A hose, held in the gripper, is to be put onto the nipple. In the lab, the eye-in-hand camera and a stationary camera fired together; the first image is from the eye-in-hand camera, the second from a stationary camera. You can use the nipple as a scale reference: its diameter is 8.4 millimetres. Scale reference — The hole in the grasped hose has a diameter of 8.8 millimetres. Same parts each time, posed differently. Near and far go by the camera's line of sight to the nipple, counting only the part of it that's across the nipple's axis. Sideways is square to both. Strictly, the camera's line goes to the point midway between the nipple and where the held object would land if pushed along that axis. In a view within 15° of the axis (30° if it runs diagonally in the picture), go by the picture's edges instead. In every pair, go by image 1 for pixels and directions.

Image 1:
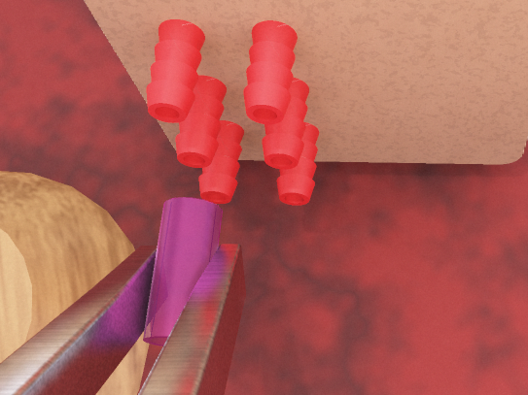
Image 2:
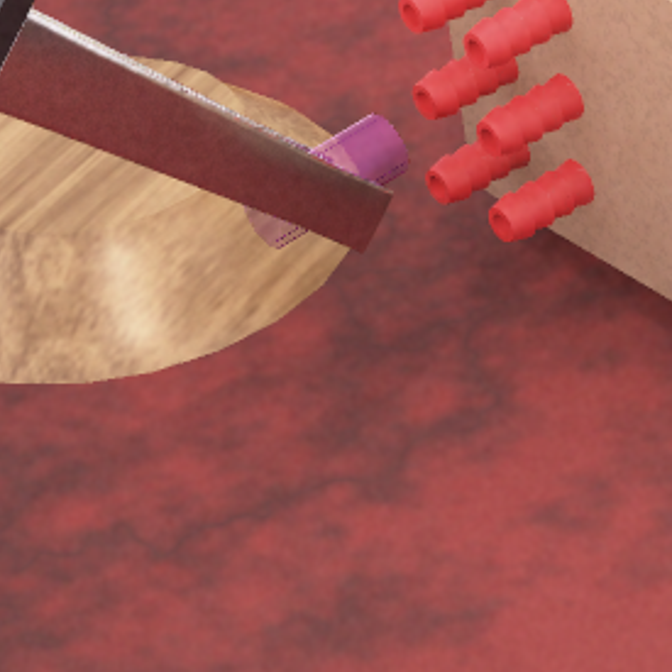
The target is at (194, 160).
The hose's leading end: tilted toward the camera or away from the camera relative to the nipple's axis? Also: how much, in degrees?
Toward, 3°
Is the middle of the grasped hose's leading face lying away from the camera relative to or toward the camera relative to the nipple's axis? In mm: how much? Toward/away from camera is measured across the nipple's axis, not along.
Away, 4 mm
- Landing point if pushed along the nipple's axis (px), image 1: (199, 169)

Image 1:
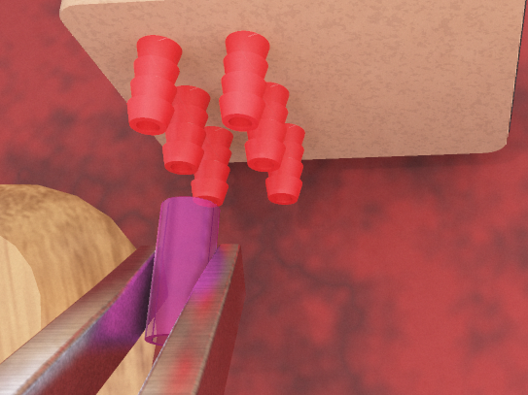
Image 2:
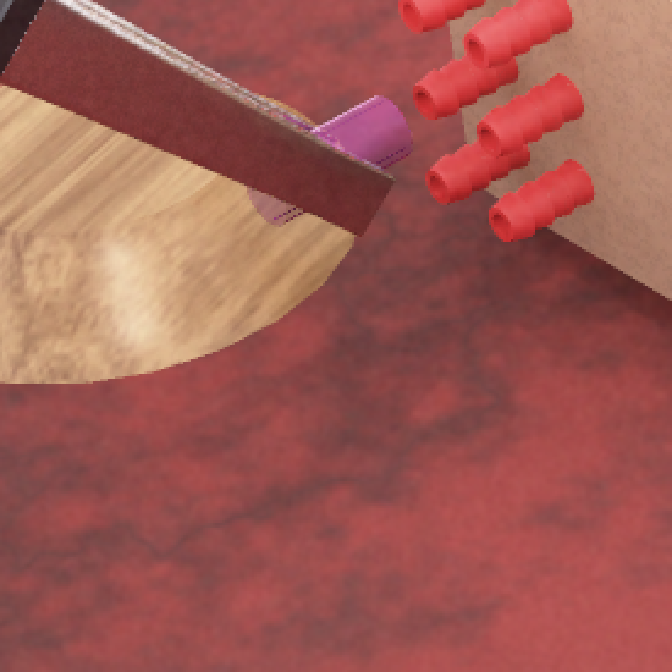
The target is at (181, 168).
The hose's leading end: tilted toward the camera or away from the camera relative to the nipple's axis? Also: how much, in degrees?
0°
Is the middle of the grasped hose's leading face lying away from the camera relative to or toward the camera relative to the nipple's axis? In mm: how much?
Toward, 3 mm
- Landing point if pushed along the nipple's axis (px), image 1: (196, 163)

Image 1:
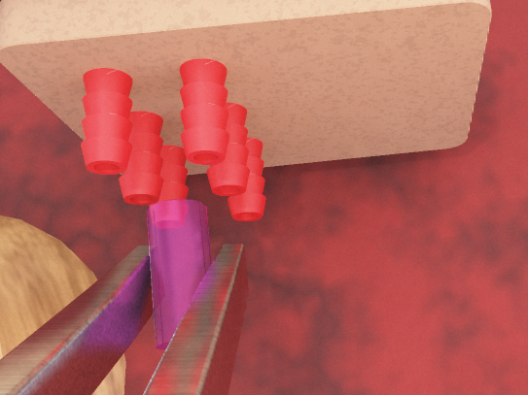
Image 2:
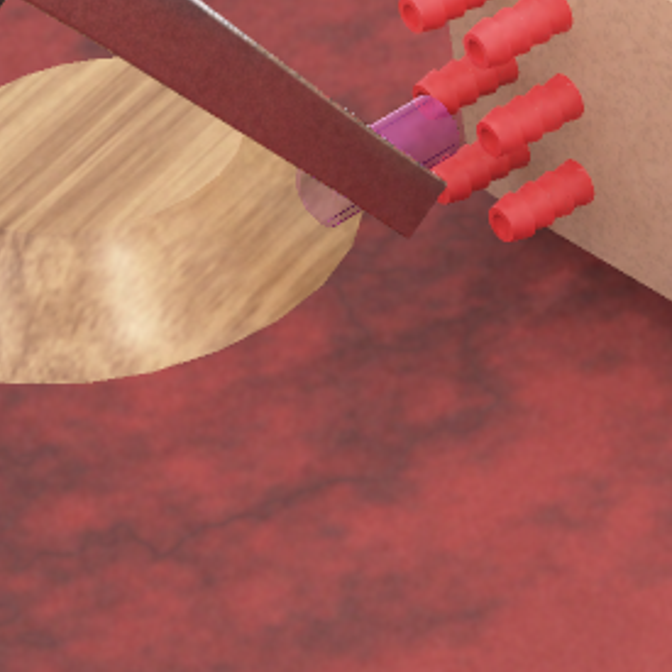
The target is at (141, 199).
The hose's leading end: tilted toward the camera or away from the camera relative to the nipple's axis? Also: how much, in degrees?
Away, 1°
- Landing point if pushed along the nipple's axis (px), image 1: (176, 196)

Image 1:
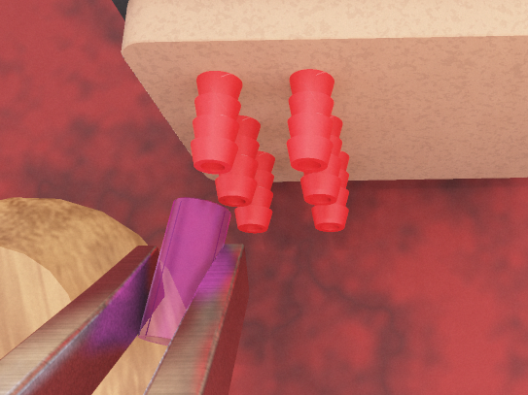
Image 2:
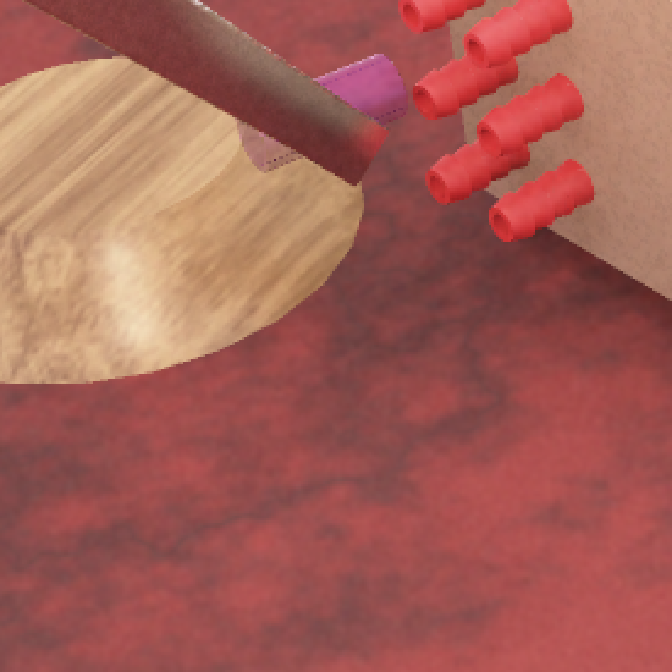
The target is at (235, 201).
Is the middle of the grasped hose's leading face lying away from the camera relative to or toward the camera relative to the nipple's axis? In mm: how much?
Toward, 1 mm
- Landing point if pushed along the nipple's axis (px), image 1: (203, 197)

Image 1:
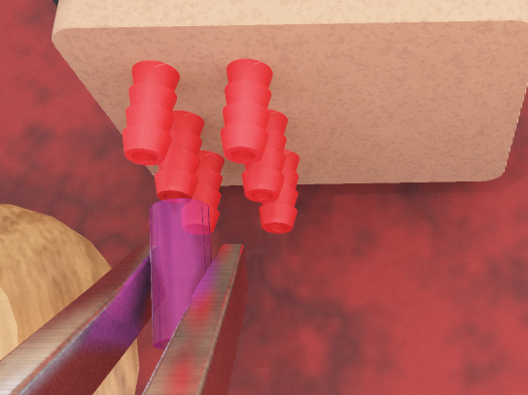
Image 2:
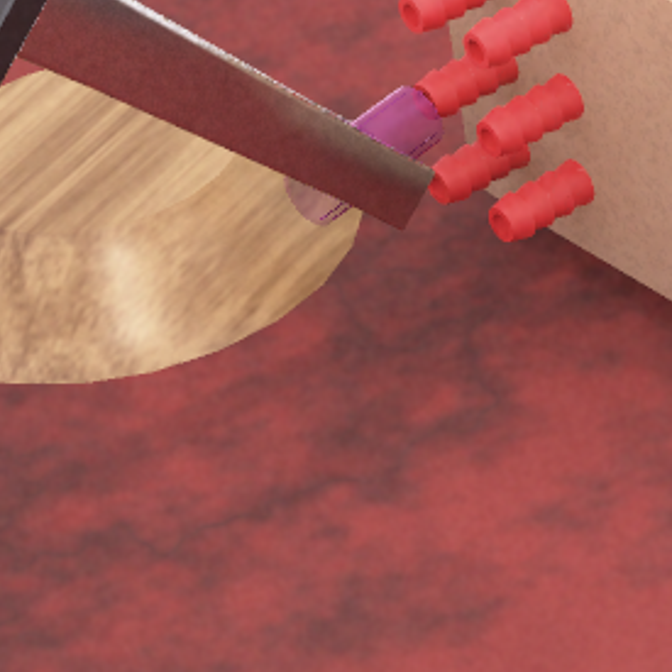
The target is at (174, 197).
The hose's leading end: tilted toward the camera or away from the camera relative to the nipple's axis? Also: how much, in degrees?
Toward, 1°
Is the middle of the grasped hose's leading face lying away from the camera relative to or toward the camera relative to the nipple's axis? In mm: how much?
Away, 1 mm
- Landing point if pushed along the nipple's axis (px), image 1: (180, 199)

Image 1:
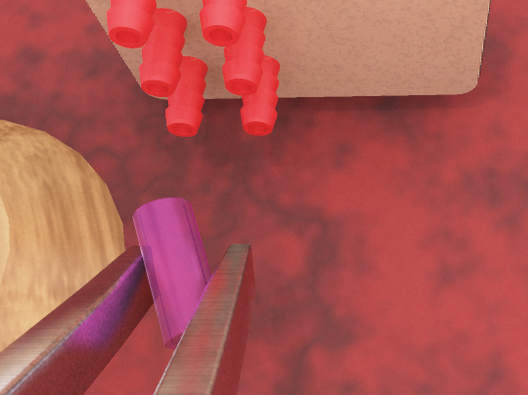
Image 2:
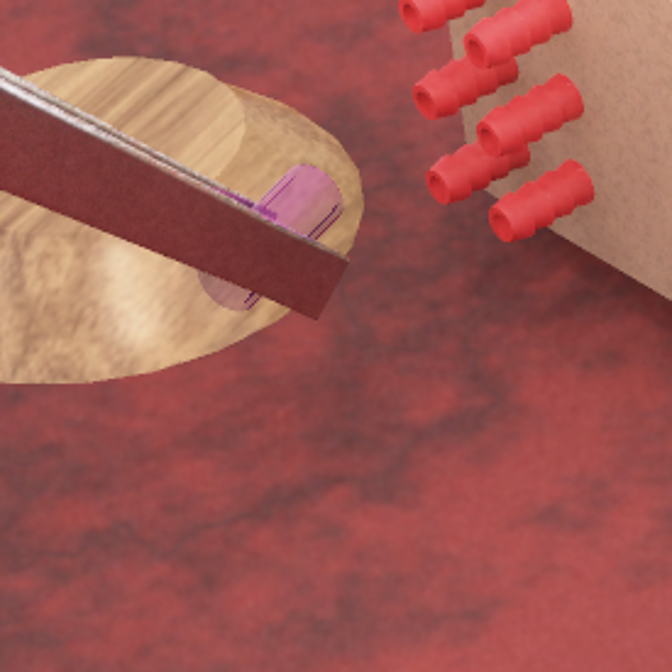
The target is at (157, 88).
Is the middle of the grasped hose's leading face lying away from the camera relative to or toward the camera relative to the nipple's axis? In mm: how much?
Away, 2 mm
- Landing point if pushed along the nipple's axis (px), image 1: (176, 97)
